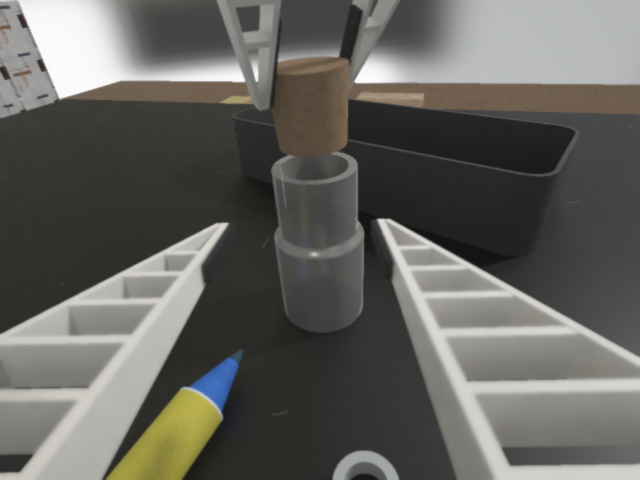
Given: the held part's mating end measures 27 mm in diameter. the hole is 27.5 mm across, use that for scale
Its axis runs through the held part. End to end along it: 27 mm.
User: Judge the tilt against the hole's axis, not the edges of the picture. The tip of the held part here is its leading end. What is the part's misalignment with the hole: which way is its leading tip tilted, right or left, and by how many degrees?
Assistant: Right, 2 degrees

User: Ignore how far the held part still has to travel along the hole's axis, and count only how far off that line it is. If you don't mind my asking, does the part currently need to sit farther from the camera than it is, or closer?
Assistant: farther

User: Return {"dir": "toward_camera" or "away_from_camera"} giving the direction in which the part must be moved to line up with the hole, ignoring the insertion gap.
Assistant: {"dir": "away_from_camera"}

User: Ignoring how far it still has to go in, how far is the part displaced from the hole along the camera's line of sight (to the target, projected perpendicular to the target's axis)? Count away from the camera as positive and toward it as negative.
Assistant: -4.2 mm
